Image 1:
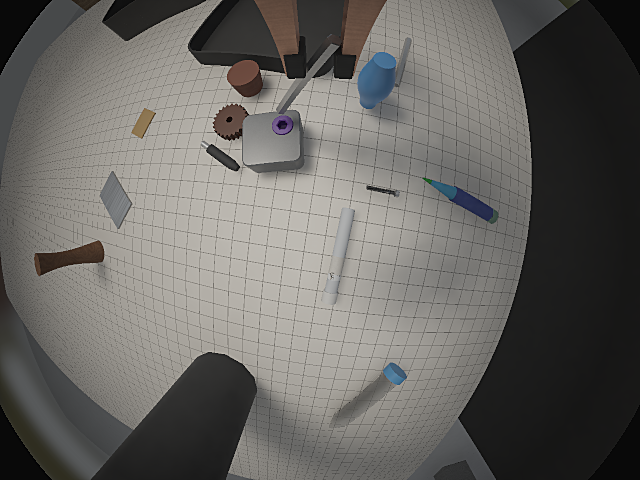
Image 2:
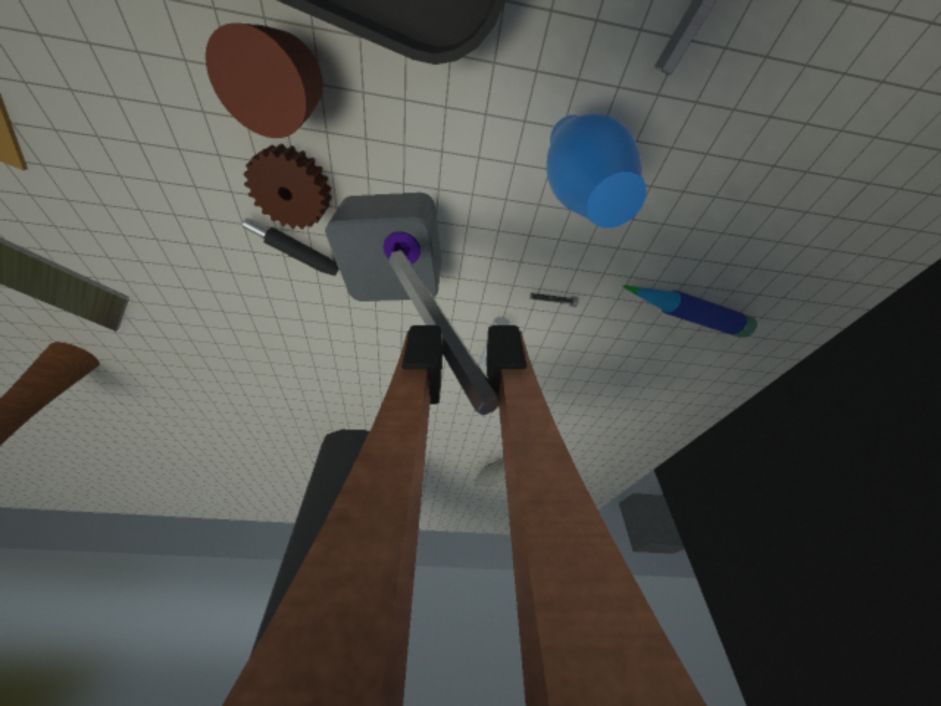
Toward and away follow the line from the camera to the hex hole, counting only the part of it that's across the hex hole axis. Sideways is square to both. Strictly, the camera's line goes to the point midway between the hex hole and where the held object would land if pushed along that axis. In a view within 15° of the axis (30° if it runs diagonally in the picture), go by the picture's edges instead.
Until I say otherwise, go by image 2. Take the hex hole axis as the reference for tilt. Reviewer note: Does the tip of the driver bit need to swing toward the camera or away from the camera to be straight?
The tip needs to swing 10° toward the camera.

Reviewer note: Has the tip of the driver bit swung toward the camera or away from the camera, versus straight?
The tip has swung 10° away from the camera.

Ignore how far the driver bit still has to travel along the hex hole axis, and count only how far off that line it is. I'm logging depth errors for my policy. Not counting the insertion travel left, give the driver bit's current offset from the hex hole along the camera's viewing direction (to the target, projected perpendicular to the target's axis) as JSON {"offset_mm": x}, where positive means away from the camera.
{"offset_mm": -5.0}

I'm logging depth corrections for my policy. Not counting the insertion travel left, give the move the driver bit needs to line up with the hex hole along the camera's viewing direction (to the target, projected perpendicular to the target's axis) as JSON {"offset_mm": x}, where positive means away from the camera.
{"offset_mm": 5.0}

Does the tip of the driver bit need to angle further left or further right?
Further right

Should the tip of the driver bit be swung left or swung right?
It should be swung right.

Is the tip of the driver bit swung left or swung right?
It's swung left.
